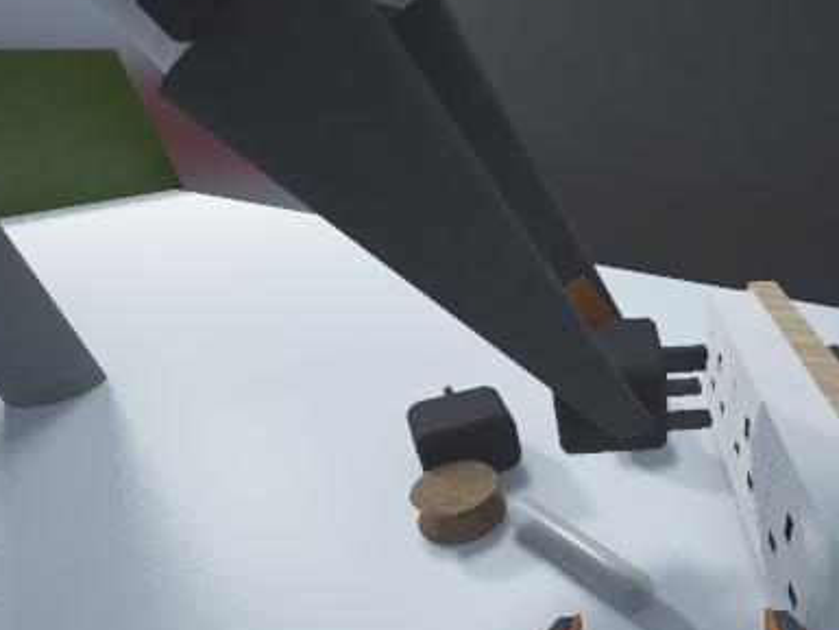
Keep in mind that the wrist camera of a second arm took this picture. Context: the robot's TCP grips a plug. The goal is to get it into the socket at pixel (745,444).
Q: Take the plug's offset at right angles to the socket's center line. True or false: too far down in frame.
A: False

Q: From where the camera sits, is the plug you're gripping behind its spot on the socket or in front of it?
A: In front

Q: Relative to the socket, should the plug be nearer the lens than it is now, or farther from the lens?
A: Farther
